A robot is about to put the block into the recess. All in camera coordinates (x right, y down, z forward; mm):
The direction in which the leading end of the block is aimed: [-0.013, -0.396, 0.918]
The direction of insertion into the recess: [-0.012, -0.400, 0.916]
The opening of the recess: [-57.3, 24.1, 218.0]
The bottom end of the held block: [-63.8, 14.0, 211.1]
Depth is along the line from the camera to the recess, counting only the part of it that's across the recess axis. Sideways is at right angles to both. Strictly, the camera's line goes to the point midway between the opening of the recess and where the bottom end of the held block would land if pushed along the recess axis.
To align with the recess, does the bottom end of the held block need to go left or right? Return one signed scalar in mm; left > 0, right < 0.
-12
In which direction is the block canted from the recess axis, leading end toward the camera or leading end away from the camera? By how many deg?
0°
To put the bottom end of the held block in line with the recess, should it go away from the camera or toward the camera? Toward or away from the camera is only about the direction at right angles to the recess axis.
Away
